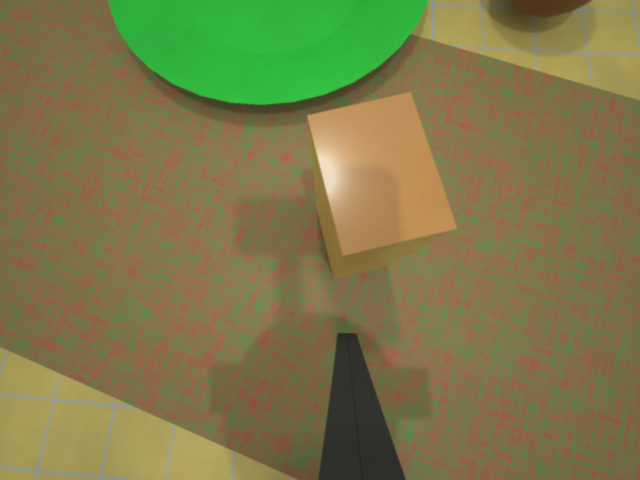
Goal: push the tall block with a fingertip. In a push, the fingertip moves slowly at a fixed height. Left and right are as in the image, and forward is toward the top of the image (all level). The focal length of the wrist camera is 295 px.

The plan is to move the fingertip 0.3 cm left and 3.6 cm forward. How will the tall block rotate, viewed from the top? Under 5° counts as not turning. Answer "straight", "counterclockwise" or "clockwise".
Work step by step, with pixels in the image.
The push goes from (346, 338) to (338, 264).
In the image, it goes mostly up.
The center of mass is at (360, 215). Projected to the push's height, it's at (355, 227).
The push's line passes left of the center of mass.
Pushing up, left of the center of mass, turns it clockwise.
Answer: clockwise
